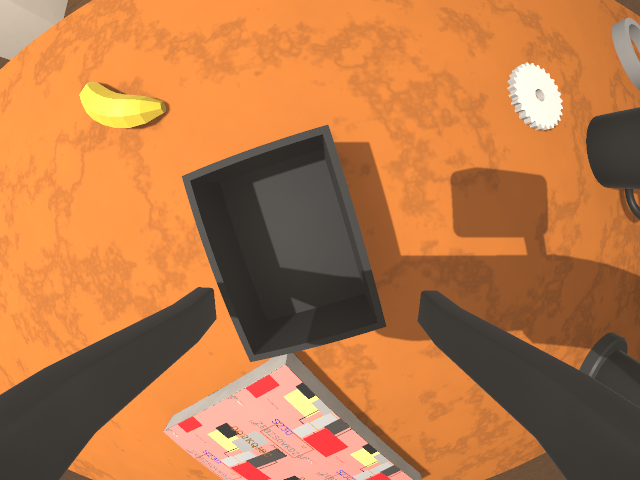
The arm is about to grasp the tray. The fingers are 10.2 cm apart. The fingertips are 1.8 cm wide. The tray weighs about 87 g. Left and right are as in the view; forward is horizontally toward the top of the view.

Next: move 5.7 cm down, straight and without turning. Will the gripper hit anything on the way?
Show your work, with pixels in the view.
Path of the gripper's tip: (317, 308) to (317, 276)
Height above the table: 6.3 cm to 0.6 cm
After 1.2 cm, a finger hits the tray at (221, 283).
Answer: Yes.
